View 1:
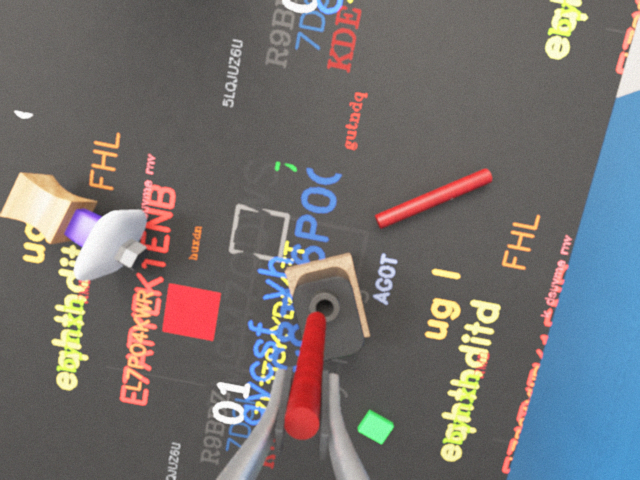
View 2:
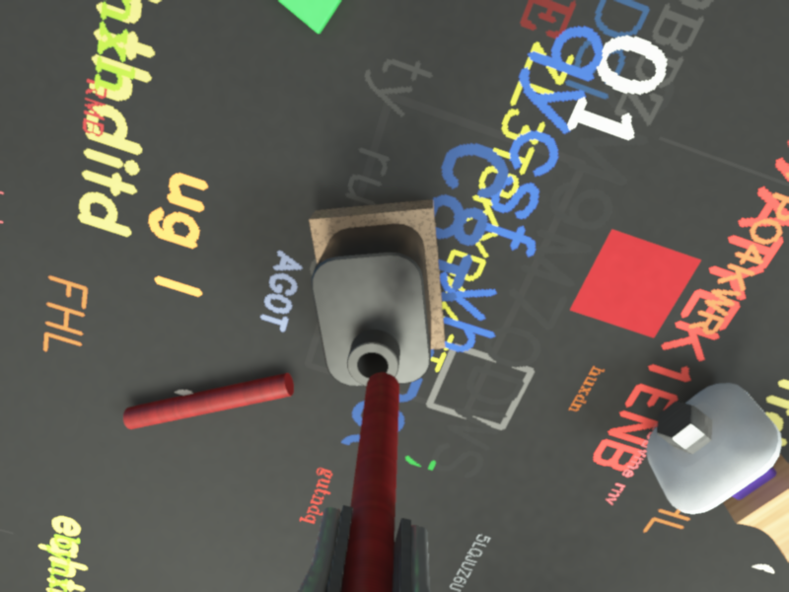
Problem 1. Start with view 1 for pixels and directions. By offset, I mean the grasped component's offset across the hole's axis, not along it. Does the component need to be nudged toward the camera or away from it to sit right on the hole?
Toward it

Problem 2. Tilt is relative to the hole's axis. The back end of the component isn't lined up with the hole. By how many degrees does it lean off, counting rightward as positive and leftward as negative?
-1.9°

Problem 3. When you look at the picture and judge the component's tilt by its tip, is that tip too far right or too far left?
The tip is too far right.

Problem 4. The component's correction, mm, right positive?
4.4 mm

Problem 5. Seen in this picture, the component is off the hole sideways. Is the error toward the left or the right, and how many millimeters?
Toward the left, 4.4 mm
